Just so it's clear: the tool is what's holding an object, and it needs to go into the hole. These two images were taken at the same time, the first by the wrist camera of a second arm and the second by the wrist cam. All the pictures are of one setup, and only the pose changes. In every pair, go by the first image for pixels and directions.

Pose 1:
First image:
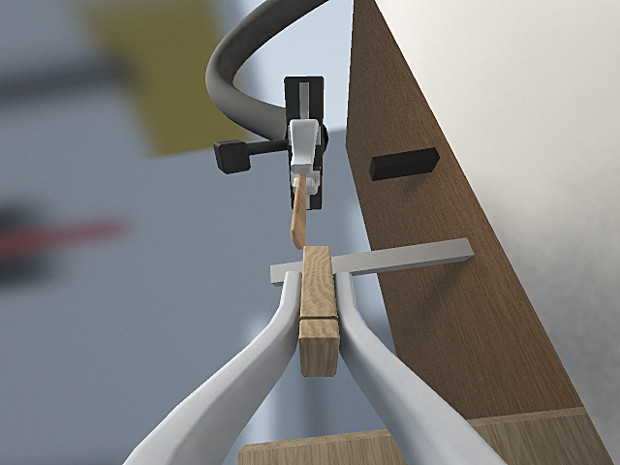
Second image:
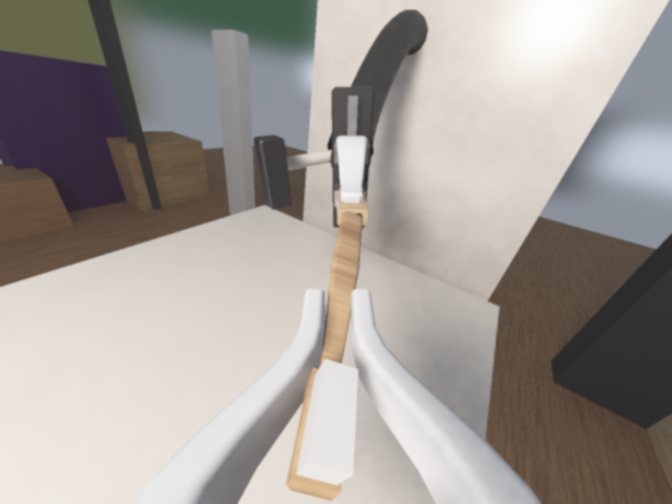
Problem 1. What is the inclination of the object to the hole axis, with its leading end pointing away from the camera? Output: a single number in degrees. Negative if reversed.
4
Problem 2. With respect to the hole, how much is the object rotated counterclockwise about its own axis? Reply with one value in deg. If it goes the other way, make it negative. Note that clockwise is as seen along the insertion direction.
-20
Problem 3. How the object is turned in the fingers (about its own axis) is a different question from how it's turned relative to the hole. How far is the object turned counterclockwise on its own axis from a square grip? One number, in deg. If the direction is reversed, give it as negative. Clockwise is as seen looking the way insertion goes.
-20
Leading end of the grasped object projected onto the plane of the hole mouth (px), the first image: (295, 263)
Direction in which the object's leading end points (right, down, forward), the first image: [-0.01, 0.61, -0.79]
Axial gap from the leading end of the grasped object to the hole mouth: 15 mm

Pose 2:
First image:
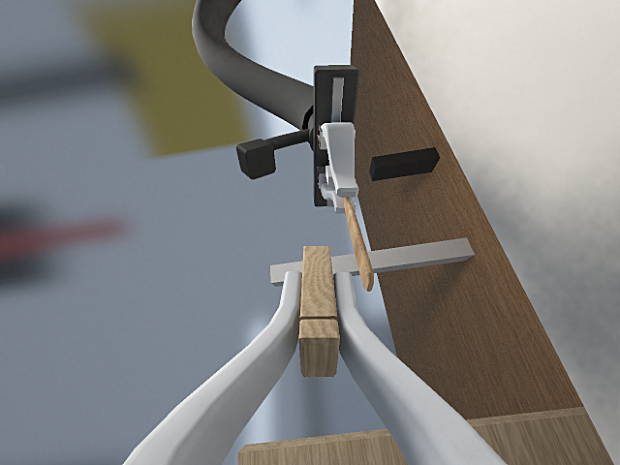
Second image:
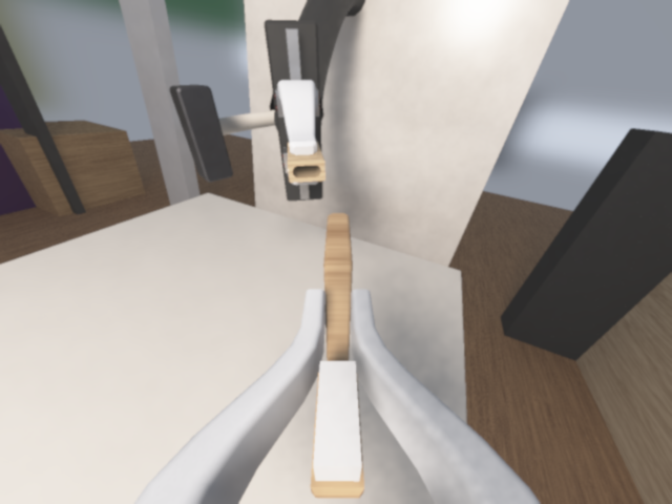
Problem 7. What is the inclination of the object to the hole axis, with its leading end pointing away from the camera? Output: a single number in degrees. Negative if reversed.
9
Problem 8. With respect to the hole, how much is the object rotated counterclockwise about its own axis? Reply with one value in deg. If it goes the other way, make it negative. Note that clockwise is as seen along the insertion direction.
0
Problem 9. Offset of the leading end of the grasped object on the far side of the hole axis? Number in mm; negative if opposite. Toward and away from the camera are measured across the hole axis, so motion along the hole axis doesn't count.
23
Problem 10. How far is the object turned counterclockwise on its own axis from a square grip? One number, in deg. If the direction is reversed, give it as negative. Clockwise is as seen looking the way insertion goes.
0
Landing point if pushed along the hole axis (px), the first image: (371, 290)
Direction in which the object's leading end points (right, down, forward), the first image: [0.04, 0.67, -0.74]
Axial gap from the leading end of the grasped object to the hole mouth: 2 mm

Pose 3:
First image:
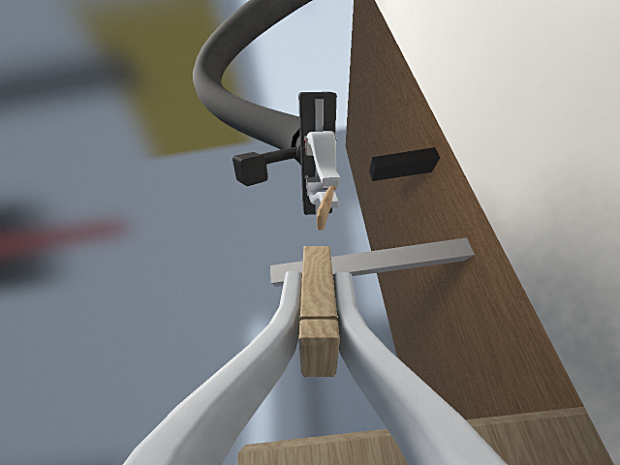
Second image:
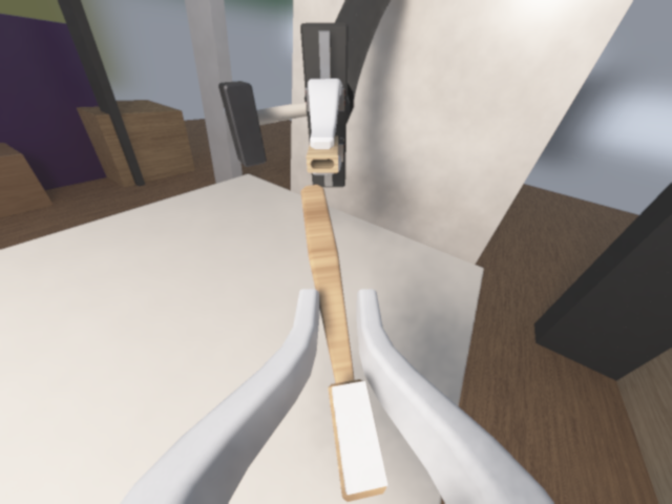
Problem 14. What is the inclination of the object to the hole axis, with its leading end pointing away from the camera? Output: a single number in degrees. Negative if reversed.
-10
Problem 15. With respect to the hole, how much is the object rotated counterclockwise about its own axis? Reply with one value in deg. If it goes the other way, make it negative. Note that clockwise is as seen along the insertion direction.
0
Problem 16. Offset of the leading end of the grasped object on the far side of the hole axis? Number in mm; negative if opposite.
-5
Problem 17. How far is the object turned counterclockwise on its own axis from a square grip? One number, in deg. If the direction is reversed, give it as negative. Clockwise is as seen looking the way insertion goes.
-1
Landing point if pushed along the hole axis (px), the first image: (321, 256)
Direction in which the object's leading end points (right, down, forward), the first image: [-0.17, 0.40, -0.90]
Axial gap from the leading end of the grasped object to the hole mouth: 30 mm

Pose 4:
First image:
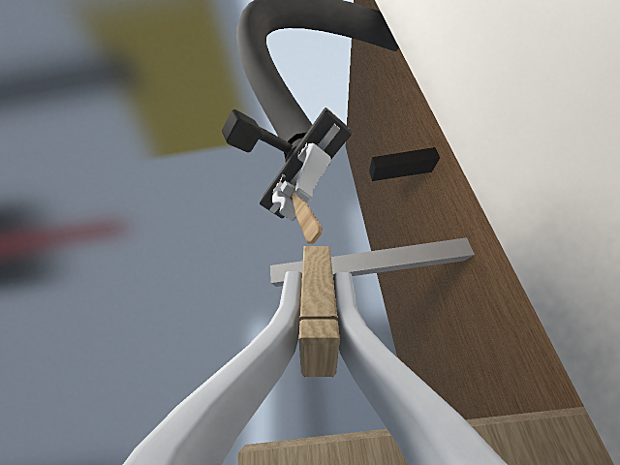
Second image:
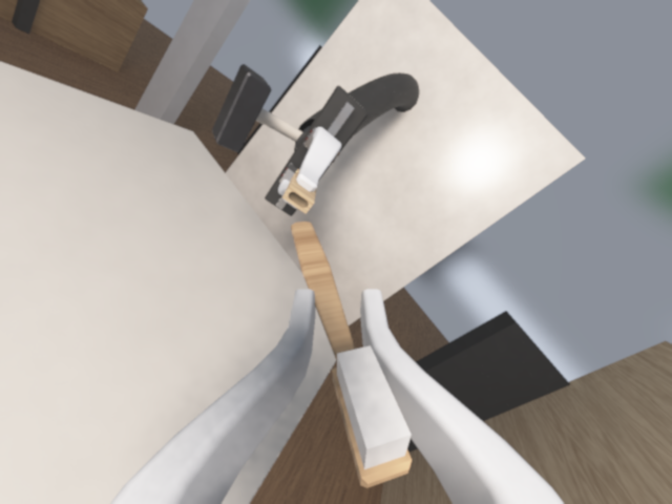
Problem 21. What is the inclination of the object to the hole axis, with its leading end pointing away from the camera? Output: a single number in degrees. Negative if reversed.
-10
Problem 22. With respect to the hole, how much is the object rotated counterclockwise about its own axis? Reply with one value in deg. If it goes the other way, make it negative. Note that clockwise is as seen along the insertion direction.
38
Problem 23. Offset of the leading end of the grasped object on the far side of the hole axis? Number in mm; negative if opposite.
6
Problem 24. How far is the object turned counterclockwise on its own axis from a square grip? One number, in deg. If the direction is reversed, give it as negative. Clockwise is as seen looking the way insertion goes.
0
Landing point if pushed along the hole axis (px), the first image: (316, 273)
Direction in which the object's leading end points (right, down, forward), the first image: [0.19, 0.39, -0.90]
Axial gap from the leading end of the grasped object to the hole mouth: 30 mm

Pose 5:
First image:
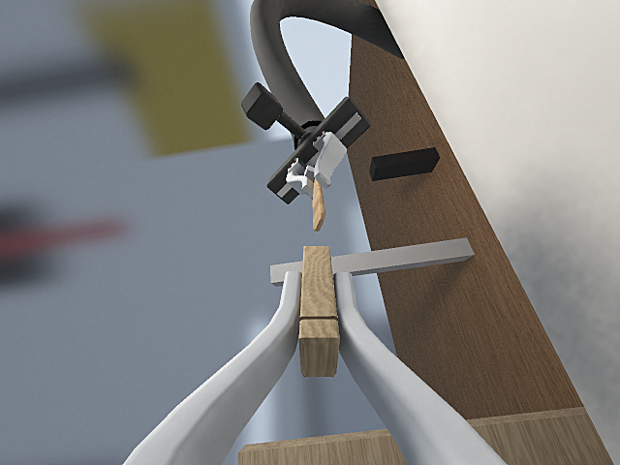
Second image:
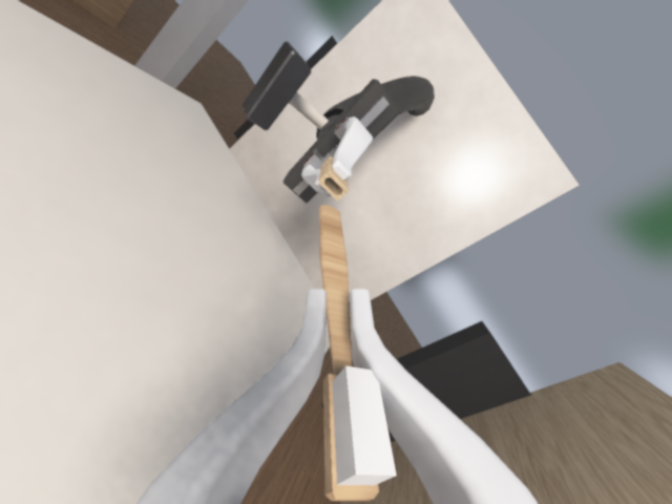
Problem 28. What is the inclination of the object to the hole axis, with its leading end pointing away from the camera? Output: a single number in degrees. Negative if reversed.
-5
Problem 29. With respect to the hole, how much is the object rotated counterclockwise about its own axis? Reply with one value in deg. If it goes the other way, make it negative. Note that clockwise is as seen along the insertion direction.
22
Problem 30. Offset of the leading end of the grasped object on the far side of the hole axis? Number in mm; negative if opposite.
0
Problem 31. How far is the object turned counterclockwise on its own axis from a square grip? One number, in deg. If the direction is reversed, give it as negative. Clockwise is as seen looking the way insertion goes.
-24
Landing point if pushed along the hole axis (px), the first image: (321, 263)
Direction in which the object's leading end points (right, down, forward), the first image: [0.00, 0.47, -0.88]
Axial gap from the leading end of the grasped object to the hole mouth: 34 mm

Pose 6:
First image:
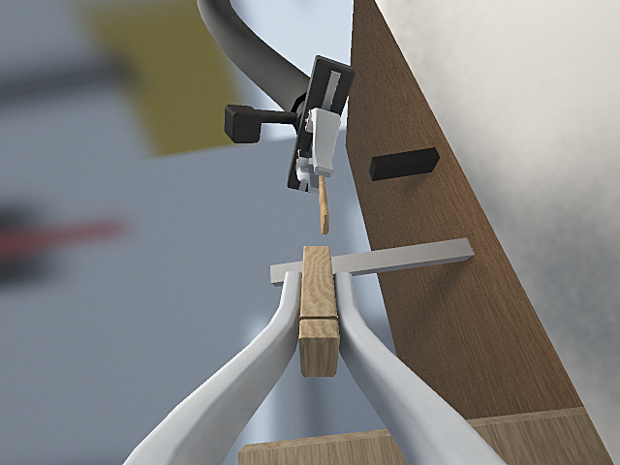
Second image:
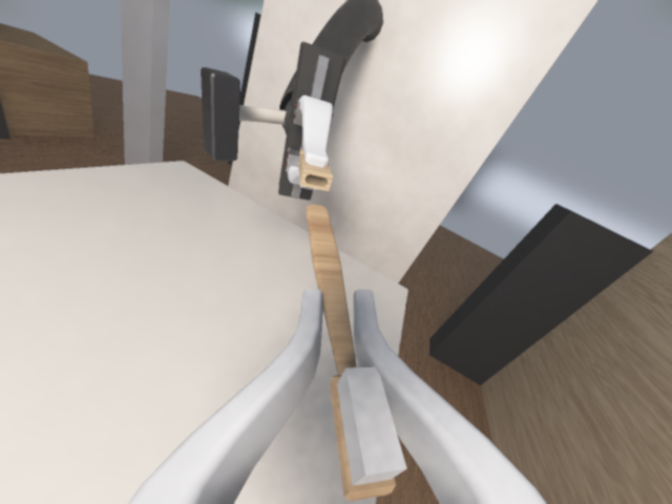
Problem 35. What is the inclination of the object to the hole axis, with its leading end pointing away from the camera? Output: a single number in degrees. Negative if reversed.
0
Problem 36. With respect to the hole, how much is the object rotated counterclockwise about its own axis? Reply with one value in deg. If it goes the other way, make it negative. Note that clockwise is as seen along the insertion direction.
2
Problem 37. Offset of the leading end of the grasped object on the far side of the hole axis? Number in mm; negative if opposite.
-1
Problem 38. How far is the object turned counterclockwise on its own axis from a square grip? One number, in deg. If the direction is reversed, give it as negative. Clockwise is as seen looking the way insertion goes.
-14
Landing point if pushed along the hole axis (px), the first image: (328, 261)
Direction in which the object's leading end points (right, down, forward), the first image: [-0.01, 0.55, -0.84]
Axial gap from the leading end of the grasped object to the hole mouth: 28 mm
